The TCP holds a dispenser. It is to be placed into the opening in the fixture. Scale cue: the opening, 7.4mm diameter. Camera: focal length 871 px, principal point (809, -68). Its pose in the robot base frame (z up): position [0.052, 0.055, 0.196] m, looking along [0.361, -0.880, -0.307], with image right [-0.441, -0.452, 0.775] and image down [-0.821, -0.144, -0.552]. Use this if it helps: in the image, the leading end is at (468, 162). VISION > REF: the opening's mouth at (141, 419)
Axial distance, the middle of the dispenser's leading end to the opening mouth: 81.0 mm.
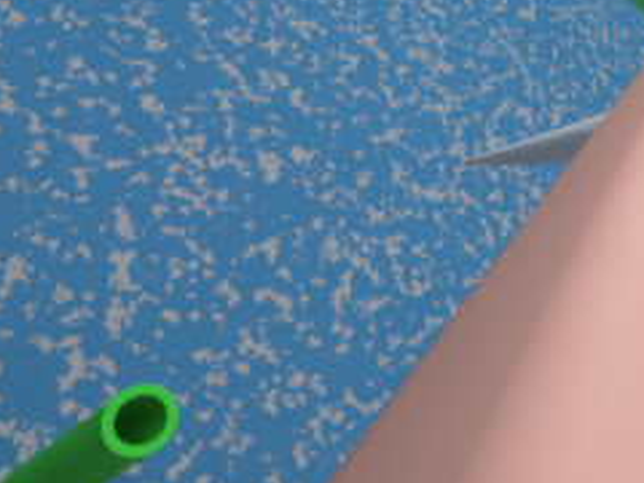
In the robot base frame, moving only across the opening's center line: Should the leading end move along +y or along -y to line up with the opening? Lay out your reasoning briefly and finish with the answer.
Move right ≈ 3.3 mm, along [-0.70, -0.72, 0.00]
Move toward the bottom of the picture ≈ -0.8 mm, along [-0.72, 0.70, 0.00]
y: 3.3 × -0.72 + -0.8 × 0.7 = -2.9 mm
=> -y
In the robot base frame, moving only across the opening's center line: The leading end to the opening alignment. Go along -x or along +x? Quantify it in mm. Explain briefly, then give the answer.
Move right ≈ 3.3 mm, along [-0.70, -0.72, 0.00]
Move toward the bottom of the picture ≈ -0.8 mm, along [-0.72, 0.70, 0.00]
x: 3.3 × -0.7 + -0.8 × -0.72 = -1.7 mm
=> -x, 1.7 mm
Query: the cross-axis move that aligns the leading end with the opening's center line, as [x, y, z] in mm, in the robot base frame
[-1.7, -2.9, 0.0]
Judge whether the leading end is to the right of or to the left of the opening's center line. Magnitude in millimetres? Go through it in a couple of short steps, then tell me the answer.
Leading end at (468, 162), opening at (141, 419)
Gap along the axis ≈ 81.0 mm
Pushed straight in, it lands at (117, 414)
Its miss has a component of 22.2 px left
Scale that way ≈ 6.81 px/mm
Offset = 22.2 / 6.81 = 3.3 mm
=> left, 3.3 mm
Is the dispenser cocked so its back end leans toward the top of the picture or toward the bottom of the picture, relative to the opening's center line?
down
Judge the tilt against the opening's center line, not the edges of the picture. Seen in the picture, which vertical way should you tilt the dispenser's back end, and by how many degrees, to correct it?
Up, 23°
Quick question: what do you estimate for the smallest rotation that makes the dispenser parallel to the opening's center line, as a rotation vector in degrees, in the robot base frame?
[12, 20, 0]
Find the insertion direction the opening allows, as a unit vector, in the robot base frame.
[0.00, 0.00, -1.00]
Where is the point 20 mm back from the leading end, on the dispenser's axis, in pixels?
(566, 144)
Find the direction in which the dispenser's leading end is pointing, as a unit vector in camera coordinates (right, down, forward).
[-0.77, 0.25, 0.59]
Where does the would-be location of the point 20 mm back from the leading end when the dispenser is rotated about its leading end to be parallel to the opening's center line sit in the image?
(581, 81)
